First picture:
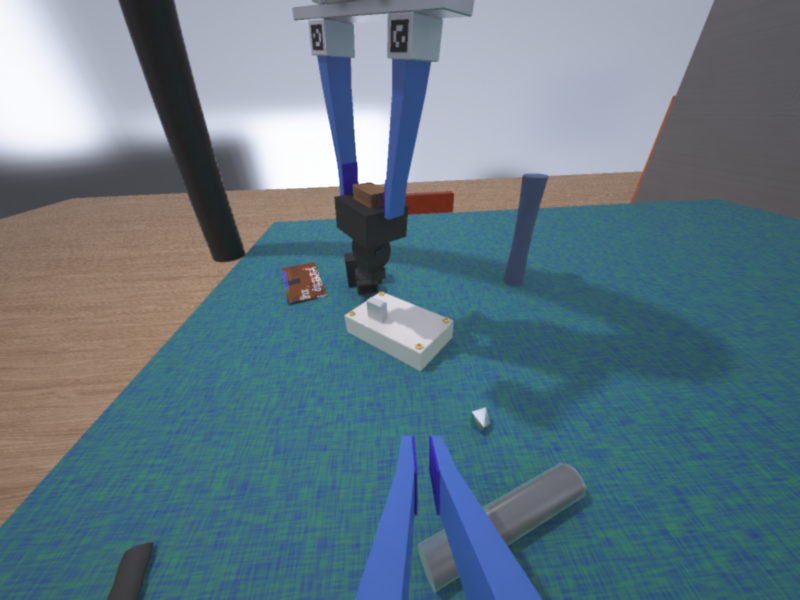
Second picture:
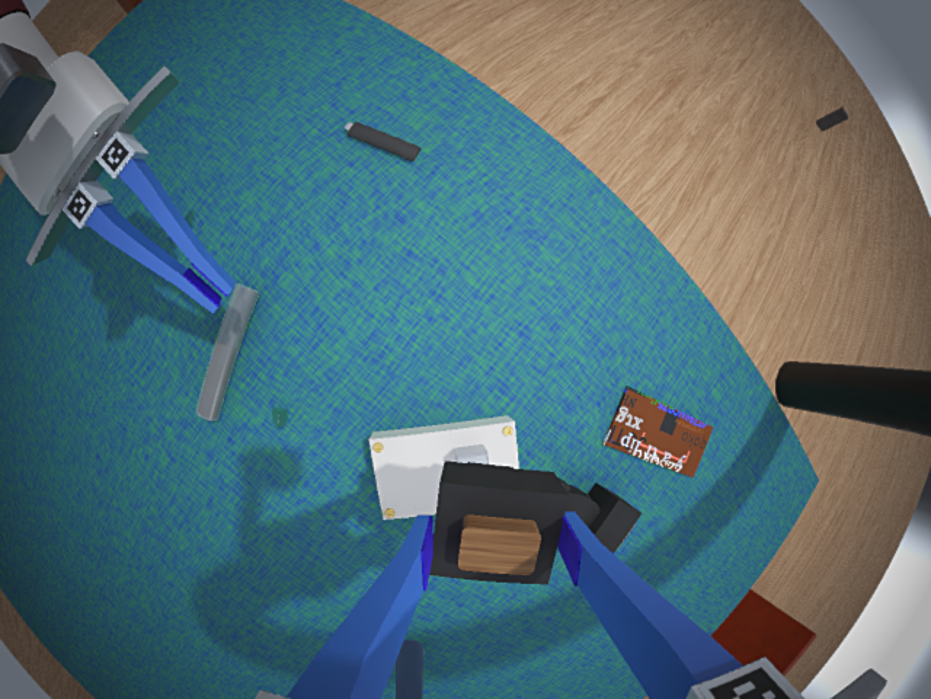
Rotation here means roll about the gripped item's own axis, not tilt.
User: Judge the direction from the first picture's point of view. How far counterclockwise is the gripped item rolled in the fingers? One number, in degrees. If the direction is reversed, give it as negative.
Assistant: -7

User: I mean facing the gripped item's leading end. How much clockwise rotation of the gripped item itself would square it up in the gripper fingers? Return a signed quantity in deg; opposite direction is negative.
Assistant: 7

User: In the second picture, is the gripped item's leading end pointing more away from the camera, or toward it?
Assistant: away

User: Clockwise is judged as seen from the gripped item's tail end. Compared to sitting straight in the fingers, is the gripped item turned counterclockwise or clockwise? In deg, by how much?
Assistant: clockwise, 7°

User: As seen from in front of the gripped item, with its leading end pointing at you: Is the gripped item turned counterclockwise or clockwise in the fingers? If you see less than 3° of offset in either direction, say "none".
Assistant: counterclockwise
